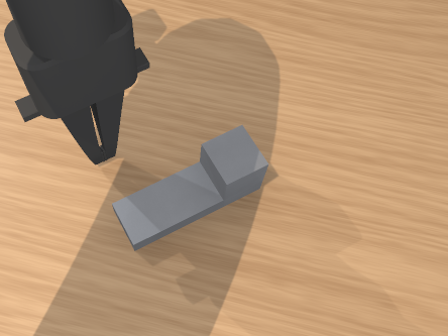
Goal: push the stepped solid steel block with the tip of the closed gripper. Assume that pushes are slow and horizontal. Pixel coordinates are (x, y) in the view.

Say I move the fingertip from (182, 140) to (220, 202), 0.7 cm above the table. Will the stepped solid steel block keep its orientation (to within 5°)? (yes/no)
no
